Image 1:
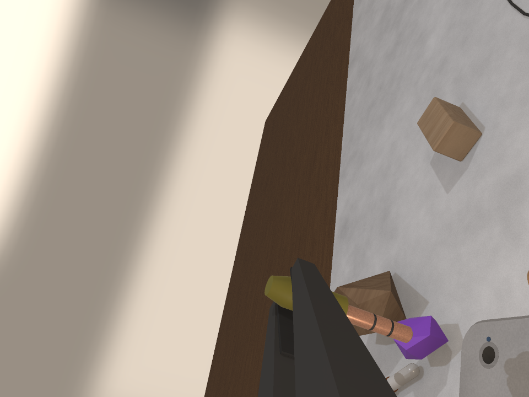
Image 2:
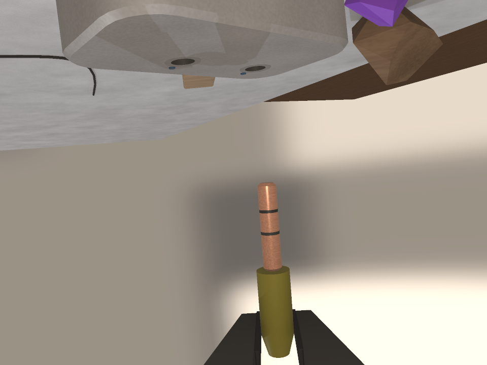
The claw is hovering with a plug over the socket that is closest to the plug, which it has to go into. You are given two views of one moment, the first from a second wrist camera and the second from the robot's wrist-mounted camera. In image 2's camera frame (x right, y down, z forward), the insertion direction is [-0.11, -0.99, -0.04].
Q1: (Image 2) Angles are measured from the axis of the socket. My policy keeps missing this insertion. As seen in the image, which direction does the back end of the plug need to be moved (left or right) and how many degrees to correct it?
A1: Right, 2 degrees
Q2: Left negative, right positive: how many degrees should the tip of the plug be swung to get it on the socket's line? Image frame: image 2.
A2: -2°
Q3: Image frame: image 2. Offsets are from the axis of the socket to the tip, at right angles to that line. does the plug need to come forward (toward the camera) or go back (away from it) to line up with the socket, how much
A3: back, 3.6 mm
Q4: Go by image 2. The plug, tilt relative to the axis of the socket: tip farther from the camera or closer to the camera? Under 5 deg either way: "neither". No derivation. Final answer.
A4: neither
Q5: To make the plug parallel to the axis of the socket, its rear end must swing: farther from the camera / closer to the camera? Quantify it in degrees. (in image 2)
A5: 1 deg closer
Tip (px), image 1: (409,335)
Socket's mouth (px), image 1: (488,355)
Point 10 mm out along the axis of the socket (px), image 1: (468,348)
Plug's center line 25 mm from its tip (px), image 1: (352,315)
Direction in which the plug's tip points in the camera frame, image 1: [0.91, 0.36, 0.19]
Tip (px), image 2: (266,182)
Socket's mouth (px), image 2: (255,68)
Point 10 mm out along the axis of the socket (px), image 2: (258,97)
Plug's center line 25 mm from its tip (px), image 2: (271,255)
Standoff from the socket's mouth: 39.2 mm
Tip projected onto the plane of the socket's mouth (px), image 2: (253,66)
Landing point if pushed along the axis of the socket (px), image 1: (493,360)
